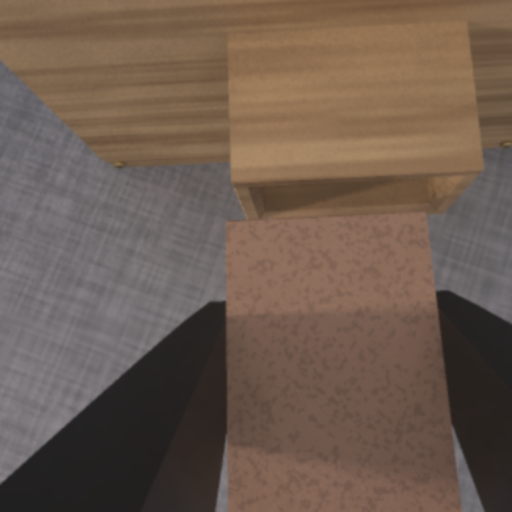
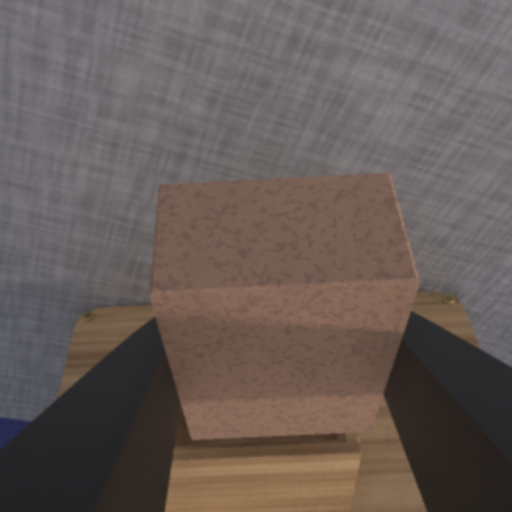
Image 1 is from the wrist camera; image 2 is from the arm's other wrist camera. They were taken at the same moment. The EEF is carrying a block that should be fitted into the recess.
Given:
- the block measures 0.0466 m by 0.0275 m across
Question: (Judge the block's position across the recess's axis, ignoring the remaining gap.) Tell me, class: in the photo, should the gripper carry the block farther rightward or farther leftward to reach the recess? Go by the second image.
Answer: It should carry it farther leftward.
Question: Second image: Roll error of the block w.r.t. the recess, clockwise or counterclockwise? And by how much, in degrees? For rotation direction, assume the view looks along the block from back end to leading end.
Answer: 0 degrees
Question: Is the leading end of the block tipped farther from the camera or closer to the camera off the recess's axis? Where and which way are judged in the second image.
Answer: Farther
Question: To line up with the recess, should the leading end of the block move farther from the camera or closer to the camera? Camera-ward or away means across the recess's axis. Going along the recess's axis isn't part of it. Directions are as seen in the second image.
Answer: Farther
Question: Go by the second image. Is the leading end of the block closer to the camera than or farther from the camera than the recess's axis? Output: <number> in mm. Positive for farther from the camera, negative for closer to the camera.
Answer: -5
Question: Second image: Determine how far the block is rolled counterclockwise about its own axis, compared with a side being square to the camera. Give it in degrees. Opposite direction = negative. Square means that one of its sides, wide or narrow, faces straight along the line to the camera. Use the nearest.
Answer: +4
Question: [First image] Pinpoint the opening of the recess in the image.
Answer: (351, 200)
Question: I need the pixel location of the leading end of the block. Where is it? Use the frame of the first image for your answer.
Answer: (324, 234)
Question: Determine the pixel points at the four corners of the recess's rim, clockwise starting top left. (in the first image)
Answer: (256, 188), (454, 178), (430, 210), (265, 218)
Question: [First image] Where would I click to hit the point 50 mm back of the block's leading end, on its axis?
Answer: (337, 439)
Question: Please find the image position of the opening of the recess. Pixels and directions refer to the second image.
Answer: (249, 394)
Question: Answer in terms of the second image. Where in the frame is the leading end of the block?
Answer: (277, 388)
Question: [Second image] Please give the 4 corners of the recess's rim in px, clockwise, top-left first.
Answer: (171, 357), (325, 350), (338, 435), (165, 443)
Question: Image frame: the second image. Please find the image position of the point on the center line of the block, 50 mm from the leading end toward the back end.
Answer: (278, 280)
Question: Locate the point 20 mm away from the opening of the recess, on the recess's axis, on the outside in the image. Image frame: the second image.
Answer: (247, 353)
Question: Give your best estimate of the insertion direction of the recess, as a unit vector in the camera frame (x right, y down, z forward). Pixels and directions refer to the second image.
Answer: [0.05, 0.70, 0.71]
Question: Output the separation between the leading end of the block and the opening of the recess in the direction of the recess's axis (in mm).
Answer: 10 mm
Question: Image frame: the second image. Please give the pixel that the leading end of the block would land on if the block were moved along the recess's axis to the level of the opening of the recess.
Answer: (277, 407)
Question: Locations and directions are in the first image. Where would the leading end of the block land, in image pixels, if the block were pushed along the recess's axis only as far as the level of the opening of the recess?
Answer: (322, 196)
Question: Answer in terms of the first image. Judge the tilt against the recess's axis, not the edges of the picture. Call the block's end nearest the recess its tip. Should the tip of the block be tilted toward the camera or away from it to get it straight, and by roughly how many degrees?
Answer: Toward the camera, 6°
